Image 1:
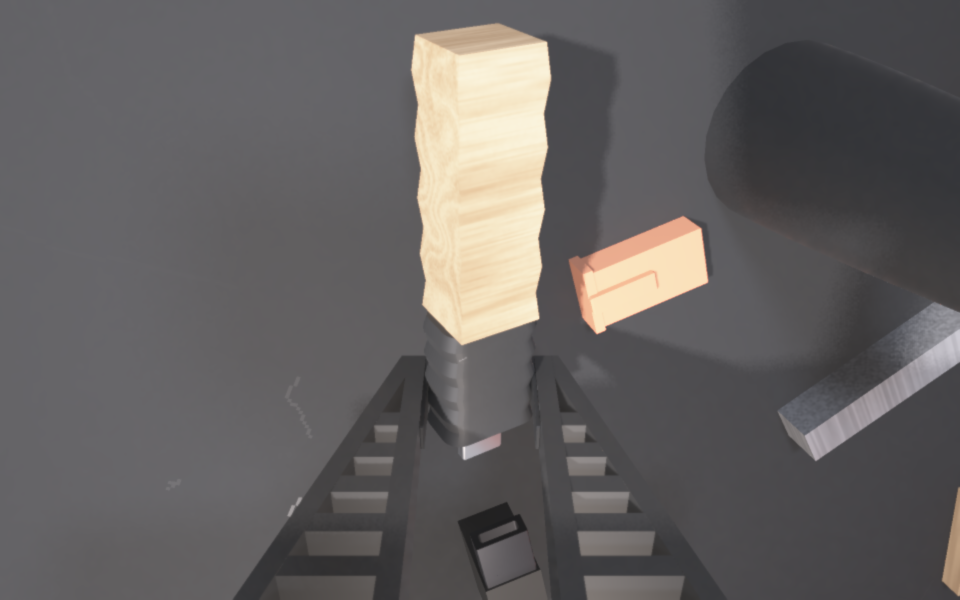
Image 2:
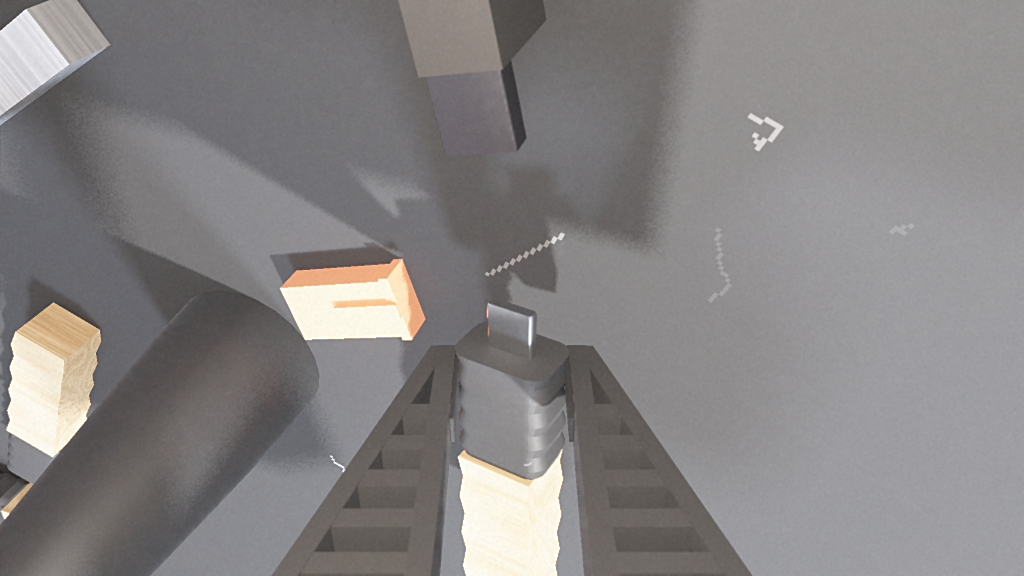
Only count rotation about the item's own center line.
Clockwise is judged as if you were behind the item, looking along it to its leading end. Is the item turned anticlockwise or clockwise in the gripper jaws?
Anticlockwise
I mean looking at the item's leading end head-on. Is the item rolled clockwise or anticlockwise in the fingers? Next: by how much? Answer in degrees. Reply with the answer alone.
30.4 degrees clockwise
